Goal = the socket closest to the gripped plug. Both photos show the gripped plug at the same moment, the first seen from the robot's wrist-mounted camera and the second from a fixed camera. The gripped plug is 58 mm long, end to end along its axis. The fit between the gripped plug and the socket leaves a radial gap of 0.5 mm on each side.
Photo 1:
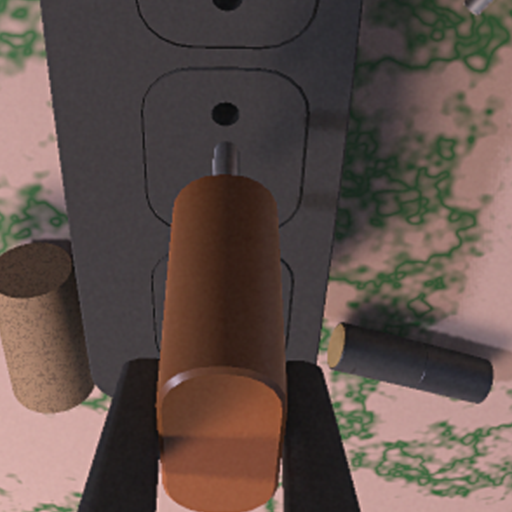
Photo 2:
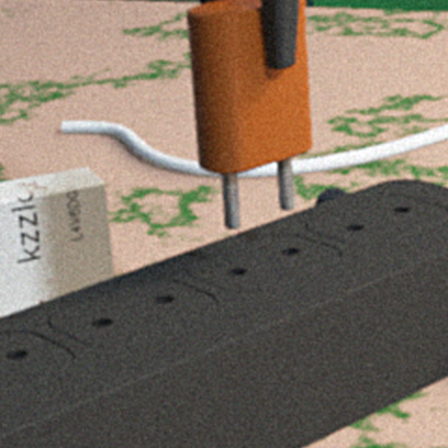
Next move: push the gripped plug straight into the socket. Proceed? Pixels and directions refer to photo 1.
Yes. It's lined up and straight, so push it straight in.
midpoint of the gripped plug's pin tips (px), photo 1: (225, 192)
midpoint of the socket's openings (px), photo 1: (224, 155)
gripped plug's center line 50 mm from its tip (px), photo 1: (221, 404)
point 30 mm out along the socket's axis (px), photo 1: (222, 254)
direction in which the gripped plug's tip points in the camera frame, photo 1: [0.02, -0.79, 0.61]
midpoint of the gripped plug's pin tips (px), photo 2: (260, 218)
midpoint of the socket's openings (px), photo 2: (264, 261)
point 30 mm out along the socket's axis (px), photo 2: (256, 155)
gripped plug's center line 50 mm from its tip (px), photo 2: (248, 35)
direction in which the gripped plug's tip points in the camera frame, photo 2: [0.05, 0.95, 0.29]
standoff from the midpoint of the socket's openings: 12 mm
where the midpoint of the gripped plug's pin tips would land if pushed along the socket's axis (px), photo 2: (263, 261)
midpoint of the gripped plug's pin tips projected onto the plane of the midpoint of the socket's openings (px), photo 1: (226, 155)
